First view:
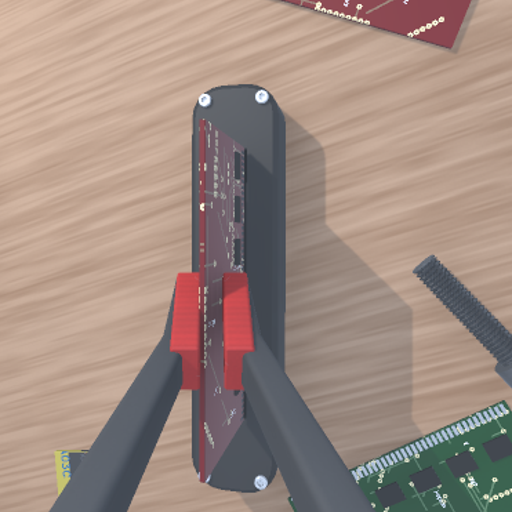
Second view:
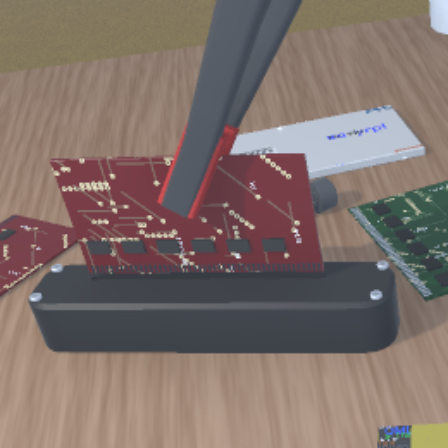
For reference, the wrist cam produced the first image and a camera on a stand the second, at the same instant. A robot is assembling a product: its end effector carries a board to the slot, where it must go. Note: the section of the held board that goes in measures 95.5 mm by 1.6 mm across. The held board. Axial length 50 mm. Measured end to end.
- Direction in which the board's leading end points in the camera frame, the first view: [0.26, -0.01, 0.97]
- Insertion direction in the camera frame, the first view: [0.25, -0.01, 0.97]
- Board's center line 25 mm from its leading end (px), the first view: (224, 291)
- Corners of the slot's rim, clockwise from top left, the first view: (240, 153), (246, 153), (246, 413), (239, 413)
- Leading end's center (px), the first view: (241, 284)
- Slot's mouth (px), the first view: (243, 283)
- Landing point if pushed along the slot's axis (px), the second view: (207, 277)
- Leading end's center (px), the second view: (205, 271)
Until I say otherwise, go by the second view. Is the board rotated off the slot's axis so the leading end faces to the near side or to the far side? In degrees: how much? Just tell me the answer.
0.3° to the far side
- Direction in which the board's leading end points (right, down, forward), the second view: [0.06, 0.78, 0.62]
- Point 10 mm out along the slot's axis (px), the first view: (237, 286)
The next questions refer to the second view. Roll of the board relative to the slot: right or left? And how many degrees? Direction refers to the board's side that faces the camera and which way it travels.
0.0°
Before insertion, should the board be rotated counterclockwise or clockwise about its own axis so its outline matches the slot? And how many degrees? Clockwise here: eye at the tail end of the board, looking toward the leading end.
0.0°
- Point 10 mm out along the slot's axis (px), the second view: (201, 255)
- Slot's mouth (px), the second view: (207, 277)
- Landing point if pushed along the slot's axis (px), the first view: (243, 283)
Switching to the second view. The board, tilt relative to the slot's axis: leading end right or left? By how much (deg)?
0.2° right
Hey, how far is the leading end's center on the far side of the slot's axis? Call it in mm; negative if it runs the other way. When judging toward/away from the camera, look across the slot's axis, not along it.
0
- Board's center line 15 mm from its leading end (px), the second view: (197, 239)
